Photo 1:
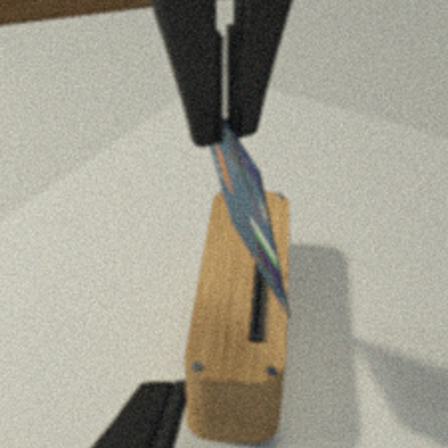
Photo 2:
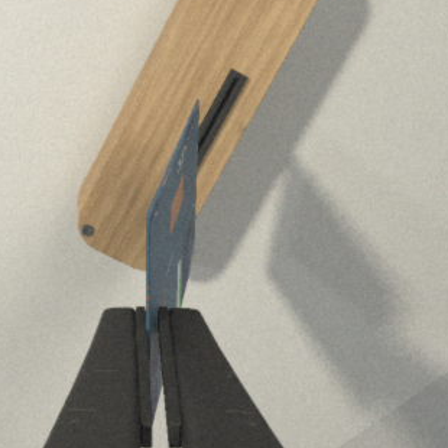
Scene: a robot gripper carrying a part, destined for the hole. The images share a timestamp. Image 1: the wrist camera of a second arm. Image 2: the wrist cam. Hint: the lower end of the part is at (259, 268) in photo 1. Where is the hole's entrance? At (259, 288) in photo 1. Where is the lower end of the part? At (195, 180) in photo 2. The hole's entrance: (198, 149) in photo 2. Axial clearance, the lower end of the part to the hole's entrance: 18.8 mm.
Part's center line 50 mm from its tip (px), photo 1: (239, 189)
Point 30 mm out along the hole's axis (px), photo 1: (263, 232)
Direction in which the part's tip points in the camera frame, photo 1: [0.11, 0.55, 0.83]
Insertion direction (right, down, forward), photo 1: [-0.07, 0.77, 0.63]
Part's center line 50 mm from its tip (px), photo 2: (173, 252)
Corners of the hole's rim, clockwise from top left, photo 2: (234, 80), (237, 82), (165, 214), (161, 212)
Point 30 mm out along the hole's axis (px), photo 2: (217, 162)
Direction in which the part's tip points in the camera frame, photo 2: [0.24, -0.39, 0.89]
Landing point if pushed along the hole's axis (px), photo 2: (185, 170)
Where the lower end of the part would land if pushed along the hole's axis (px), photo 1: (257, 302)
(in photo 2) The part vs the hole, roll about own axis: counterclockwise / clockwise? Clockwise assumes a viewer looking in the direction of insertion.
Counterclockwise
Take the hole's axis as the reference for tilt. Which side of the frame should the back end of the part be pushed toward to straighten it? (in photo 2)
Right
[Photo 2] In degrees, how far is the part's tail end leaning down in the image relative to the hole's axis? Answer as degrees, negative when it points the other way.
11
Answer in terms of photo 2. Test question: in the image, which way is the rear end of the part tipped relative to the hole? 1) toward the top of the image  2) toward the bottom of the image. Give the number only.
2
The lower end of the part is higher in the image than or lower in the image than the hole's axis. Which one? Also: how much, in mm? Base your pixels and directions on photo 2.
Lower, 8 mm
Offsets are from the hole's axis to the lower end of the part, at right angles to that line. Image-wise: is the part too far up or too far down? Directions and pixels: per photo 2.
Too far down
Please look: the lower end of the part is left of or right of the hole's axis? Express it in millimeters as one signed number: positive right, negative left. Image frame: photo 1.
-1
